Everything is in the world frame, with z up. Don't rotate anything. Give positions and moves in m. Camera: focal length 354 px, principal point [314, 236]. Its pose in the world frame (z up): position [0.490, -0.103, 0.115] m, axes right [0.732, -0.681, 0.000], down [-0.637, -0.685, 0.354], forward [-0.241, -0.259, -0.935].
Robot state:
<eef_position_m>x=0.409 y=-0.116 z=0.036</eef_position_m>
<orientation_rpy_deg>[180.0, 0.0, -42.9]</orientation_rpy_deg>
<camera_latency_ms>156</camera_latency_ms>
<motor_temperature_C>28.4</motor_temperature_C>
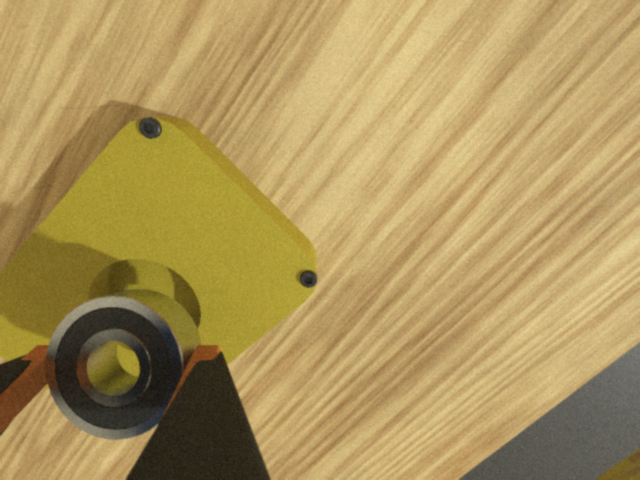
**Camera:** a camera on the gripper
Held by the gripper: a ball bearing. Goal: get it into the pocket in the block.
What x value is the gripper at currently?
0.409 m
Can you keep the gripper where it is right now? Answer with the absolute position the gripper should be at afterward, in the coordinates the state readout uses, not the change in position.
x=0.409 y=-0.116 z=0.036
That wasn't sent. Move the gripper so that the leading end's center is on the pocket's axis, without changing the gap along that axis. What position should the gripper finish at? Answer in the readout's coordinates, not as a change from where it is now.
x=0.406 y=-0.110 z=0.036
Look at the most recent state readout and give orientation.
[180.0, 0.0, -42.9]
